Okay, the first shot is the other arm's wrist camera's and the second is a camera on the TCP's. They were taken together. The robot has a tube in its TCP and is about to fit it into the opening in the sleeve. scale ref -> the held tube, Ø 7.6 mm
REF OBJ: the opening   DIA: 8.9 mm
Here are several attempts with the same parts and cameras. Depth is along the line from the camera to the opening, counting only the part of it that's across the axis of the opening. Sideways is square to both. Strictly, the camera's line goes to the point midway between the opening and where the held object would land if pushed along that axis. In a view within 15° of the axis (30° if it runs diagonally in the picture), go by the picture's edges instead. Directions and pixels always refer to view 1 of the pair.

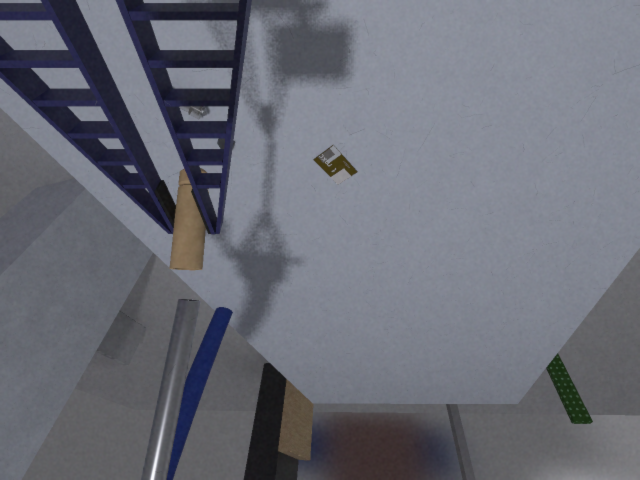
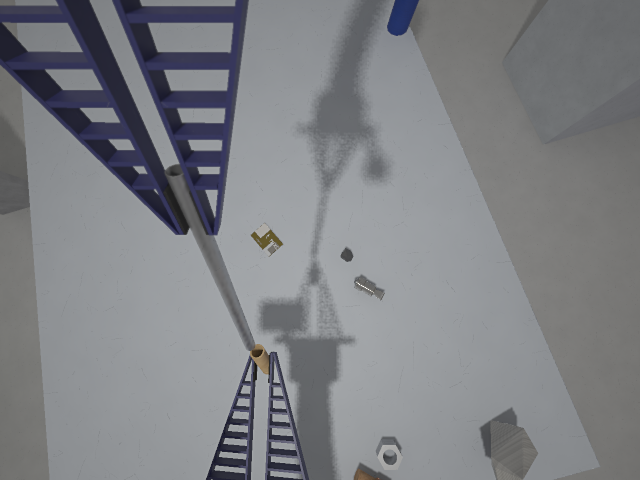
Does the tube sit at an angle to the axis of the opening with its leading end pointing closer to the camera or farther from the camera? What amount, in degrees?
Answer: 3° closer
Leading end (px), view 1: (189, 300)
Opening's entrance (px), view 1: (186, 269)

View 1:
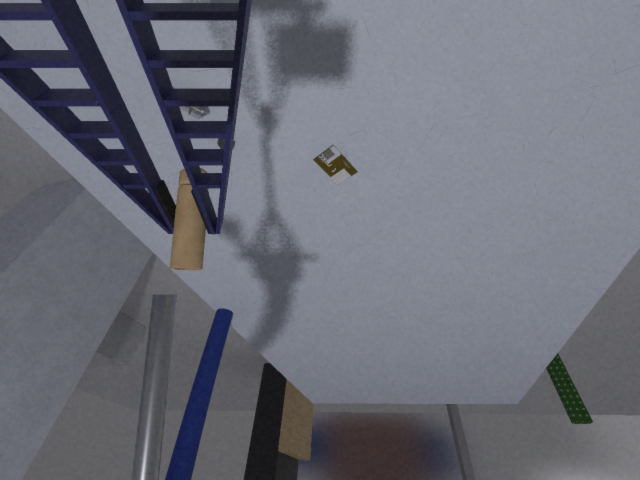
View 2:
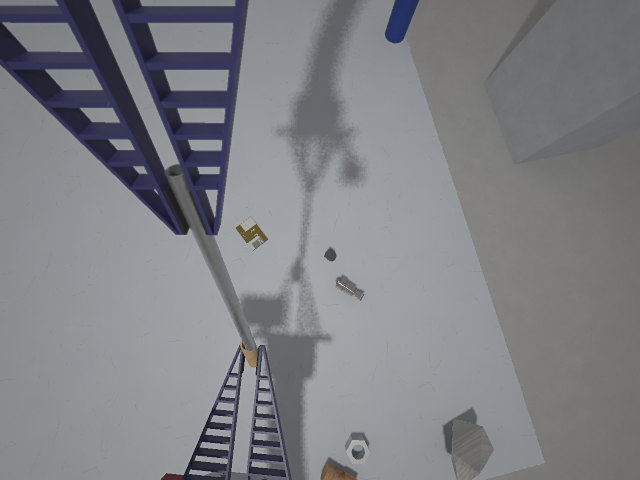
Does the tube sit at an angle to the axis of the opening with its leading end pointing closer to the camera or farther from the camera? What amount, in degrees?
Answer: 0°
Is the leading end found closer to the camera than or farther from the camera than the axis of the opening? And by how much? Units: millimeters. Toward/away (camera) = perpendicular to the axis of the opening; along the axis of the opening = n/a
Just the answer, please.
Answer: 2.0 mm closer
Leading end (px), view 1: (165, 294)
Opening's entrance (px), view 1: (186, 269)
